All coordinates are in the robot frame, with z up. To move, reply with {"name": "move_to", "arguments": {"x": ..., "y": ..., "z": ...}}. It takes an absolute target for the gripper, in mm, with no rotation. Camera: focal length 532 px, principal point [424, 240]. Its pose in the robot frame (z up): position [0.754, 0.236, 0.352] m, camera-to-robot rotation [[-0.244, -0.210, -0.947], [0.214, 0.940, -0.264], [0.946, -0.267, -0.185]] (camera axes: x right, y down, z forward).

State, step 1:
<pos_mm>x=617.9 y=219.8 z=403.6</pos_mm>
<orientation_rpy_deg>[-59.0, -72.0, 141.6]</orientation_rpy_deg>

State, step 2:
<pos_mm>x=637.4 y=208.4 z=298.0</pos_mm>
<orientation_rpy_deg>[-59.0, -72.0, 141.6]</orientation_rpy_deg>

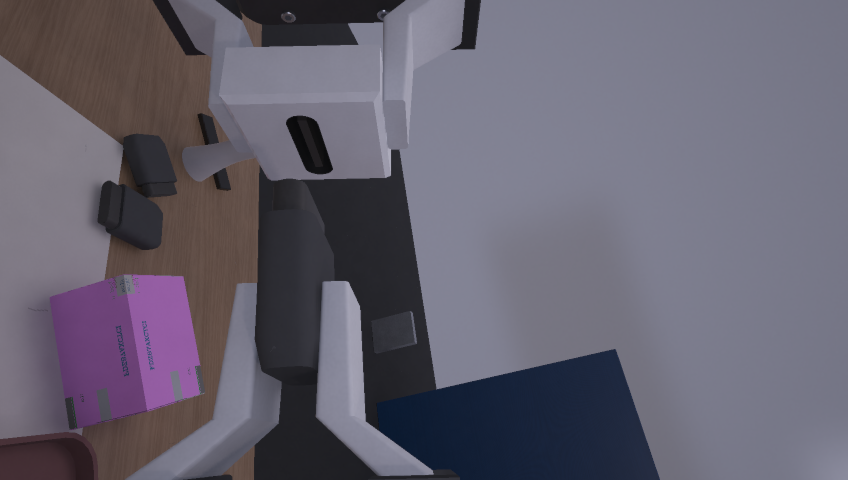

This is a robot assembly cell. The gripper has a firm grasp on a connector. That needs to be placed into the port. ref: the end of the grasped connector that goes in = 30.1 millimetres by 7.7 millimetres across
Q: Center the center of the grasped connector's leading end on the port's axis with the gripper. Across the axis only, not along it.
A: {"name": "move_to", "arguments": {"x": 630.9, "y": 209.1, "z": 296.1}}

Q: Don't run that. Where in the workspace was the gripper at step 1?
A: x=617.9 y=219.8 z=403.6

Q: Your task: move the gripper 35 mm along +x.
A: {"name": "move_to", "arguments": {"x": 672.4, "y": 208.4, "z": 298.0}}
